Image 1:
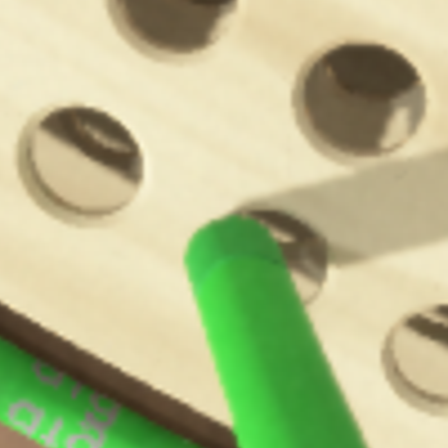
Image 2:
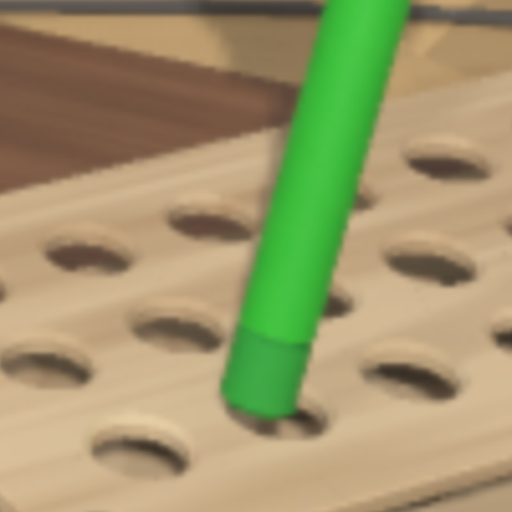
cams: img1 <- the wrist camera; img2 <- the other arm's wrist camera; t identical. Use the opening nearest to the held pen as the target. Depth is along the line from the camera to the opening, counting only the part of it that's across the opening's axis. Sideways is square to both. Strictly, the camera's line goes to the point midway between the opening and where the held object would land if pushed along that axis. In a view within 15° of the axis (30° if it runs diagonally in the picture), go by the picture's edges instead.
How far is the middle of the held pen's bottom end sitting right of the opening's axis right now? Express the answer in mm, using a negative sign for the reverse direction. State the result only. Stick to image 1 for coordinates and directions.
-3.6
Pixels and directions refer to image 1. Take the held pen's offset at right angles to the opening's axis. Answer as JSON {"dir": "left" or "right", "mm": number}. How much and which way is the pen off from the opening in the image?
{"dir": "left", "mm": 3.6}
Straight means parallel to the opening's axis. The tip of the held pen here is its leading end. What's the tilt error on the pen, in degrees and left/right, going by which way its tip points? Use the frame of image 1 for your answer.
16° left
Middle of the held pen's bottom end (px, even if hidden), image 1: [230, 254]
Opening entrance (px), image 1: [267, 267]
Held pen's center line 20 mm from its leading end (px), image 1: [267, 353]
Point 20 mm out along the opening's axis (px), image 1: [237, 365]
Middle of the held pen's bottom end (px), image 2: [254, 407]
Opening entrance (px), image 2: [279, 407]
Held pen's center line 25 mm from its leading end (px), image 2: [308, 214]
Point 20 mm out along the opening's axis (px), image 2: [301, 269]
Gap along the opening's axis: 1.2 mm
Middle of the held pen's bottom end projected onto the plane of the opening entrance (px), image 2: [253, 415]
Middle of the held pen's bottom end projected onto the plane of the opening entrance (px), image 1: [232, 249]
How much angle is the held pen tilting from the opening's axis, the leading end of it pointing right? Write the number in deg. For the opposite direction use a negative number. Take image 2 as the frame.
-6
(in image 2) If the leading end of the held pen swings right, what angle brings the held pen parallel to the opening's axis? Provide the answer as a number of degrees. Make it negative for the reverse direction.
6
